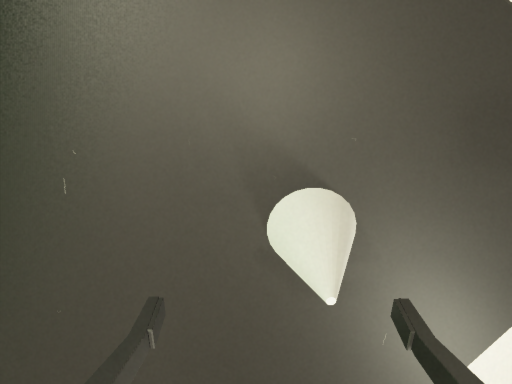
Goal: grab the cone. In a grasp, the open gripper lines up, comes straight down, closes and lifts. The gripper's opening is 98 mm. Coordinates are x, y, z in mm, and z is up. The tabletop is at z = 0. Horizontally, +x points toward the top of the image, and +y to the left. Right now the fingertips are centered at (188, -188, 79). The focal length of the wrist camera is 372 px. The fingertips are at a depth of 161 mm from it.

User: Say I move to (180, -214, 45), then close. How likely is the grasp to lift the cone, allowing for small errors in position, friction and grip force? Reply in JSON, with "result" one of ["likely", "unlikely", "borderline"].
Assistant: {"result": "likely"}

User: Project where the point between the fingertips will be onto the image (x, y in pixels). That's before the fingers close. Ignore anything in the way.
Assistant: (323, 274)

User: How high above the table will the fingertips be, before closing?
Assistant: 45 mm

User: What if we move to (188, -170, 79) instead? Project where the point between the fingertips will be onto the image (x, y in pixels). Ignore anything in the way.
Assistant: (236, 306)

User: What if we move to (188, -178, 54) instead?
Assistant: (255, 271)
